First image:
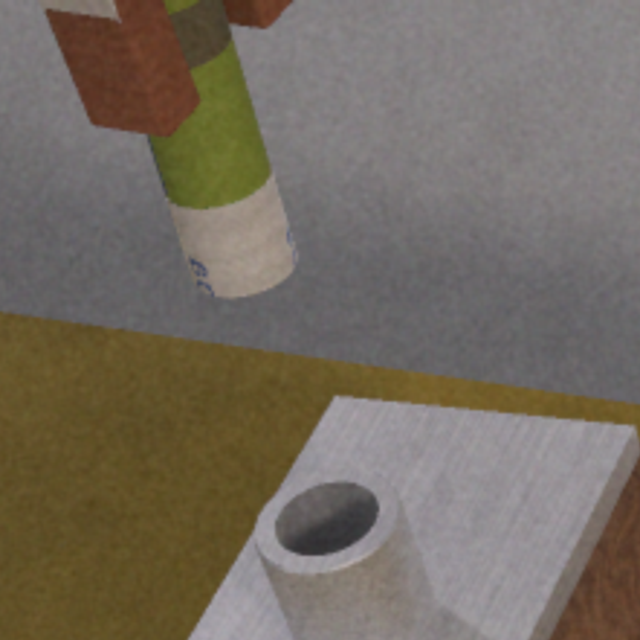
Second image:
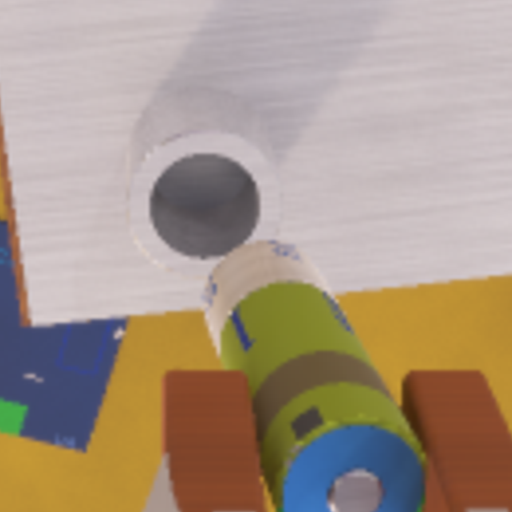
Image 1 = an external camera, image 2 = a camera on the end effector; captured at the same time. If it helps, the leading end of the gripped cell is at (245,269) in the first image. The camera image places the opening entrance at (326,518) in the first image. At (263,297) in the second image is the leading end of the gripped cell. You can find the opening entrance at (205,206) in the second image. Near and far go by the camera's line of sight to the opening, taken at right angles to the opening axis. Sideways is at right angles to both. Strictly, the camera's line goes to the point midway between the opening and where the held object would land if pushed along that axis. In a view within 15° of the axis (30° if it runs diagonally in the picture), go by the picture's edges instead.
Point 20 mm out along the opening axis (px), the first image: (286,415)
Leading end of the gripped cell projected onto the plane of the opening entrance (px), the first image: (330,491)
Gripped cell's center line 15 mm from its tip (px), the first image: (216,174)
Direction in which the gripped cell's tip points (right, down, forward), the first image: [0.10, 0.74, 0.66]
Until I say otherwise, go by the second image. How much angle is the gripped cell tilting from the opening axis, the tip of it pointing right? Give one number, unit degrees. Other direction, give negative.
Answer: -5
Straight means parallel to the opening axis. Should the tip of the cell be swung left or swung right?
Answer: It should be swung right.
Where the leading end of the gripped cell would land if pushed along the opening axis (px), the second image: (243,189)
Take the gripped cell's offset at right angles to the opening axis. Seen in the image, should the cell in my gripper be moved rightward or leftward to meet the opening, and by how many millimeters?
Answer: Leftward, 5.6 mm
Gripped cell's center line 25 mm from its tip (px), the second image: (303,382)
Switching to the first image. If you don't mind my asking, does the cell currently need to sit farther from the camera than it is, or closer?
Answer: closer
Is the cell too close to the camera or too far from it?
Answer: Too far
